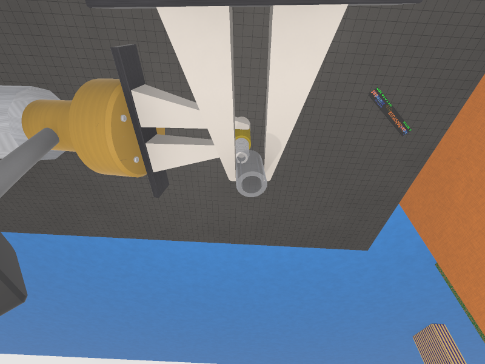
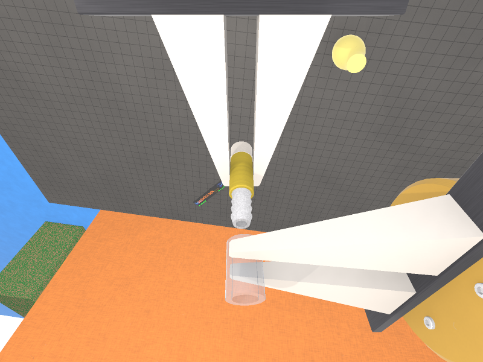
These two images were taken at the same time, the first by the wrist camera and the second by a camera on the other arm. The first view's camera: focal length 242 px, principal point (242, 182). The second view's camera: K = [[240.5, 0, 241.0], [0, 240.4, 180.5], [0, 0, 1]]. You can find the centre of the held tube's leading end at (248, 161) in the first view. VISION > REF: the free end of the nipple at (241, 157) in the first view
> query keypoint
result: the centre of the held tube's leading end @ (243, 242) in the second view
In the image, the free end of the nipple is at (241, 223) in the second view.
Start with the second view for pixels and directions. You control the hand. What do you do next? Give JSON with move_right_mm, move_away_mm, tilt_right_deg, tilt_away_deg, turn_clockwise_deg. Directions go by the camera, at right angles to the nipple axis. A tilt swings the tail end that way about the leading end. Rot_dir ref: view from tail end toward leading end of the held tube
{"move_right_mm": -1.1, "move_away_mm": -4.7, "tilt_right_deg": -1, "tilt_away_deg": -2, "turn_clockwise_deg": 0}
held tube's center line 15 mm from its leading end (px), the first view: (250, 174)
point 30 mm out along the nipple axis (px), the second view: (241, 286)
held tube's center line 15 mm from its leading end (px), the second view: (244, 273)
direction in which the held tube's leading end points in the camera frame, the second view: [-0.02, -0.73, 0.68]
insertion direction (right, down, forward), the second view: [0.00, -0.70, 0.71]
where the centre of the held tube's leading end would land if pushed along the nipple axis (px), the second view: (243, 229)
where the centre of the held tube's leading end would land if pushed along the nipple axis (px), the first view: (248, 156)
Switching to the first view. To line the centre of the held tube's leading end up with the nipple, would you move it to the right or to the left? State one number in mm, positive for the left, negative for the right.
4.7
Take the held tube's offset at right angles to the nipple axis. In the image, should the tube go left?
Yes
